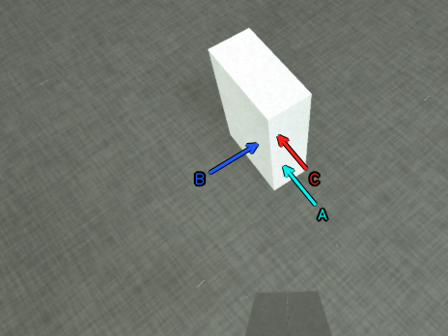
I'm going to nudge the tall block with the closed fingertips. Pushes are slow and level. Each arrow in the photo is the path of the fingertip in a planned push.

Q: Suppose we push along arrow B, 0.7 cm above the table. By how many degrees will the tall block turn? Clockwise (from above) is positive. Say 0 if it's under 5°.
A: 22
